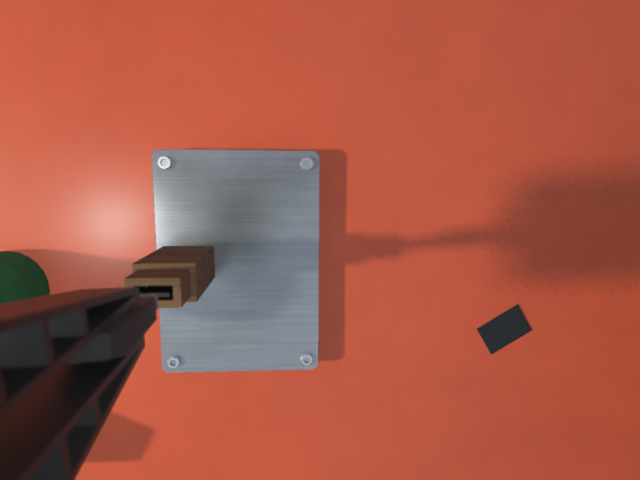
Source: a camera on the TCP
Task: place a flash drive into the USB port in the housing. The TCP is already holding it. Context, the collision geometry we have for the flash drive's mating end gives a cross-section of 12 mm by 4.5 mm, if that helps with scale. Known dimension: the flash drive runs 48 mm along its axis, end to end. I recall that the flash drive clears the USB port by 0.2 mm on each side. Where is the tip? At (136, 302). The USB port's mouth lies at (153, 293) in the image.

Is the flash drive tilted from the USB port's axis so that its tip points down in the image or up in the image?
Down

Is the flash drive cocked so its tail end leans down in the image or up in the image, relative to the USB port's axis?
Up

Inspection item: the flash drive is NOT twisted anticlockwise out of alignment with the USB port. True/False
False

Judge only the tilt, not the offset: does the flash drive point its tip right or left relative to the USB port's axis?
Left

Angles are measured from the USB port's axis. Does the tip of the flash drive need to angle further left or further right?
Further right

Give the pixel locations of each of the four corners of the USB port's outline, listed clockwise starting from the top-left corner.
(132, 285), (172, 285), (173, 300), (133, 300)

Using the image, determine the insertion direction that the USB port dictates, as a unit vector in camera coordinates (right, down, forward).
[-0.06, -0.15, 0.99]

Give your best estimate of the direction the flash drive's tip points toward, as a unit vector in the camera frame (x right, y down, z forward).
[-0.19, -0.04, 0.98]

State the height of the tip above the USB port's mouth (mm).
10.2 mm

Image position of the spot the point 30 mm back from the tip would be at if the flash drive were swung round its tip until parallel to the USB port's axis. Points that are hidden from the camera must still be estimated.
(91, 340)

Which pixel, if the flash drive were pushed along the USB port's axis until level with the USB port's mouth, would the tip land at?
(147, 293)

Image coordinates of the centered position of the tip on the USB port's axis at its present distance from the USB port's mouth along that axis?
(142, 302)
